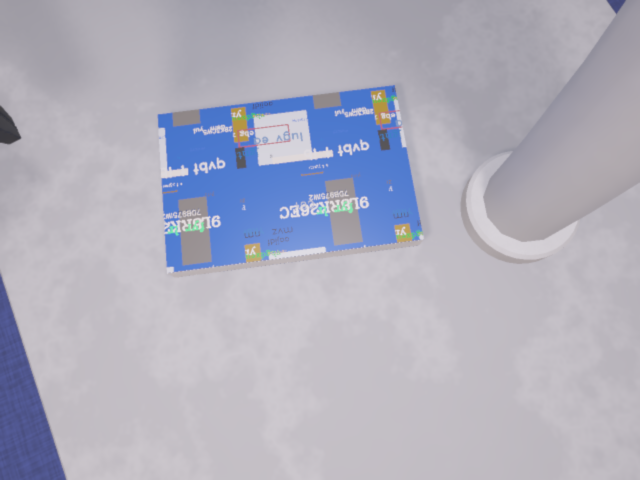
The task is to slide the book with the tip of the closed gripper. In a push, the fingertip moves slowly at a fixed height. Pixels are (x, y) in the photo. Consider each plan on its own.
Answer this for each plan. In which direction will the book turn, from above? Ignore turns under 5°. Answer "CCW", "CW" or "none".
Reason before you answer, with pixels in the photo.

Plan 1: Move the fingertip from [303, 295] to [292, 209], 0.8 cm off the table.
Center of mass: [287, 179]
Looking along the push, its line passes 0.1 cm right of the center of mass.
That leaves almost no lever to turn it.
Answer: none

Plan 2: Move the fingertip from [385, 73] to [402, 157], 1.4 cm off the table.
Center of mass: [287, 179]
Looking along the push, its line passes 9.5 cm left of the center of mass.
Pushing on the left turns it clockwise.
Answer: CW
